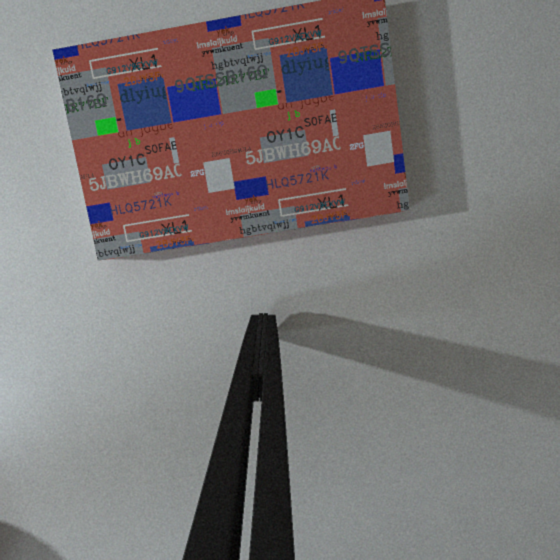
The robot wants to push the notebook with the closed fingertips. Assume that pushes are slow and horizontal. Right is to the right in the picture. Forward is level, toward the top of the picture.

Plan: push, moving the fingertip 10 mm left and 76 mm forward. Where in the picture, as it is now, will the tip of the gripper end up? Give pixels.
(239, 152)

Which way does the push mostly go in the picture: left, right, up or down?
up

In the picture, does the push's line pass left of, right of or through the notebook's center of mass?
Through it

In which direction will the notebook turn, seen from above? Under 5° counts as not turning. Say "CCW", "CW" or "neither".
neither

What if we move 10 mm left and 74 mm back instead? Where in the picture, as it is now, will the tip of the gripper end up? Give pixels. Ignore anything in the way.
(243, 476)

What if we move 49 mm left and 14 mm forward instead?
(155, 293)

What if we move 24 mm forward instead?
(263, 272)

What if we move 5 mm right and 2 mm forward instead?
(274, 319)
